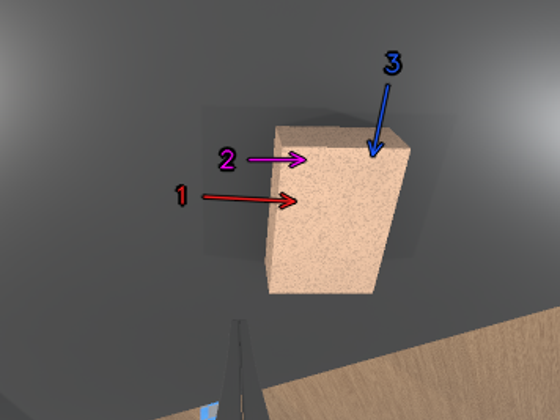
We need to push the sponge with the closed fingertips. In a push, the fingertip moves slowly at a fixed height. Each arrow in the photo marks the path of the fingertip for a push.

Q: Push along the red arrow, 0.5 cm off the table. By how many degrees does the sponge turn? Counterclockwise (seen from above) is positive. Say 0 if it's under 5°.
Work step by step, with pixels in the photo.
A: The push goes from (204, 196) to (294, 201).
In the photo, it goes mostly right.
The center of mass is at (326, 214). Projected to the push's height, it's at (323, 205).
The push's line passes through the center of mass.
Pushing right, through the center of mass, slides it with almost no turn.
Answer: 0
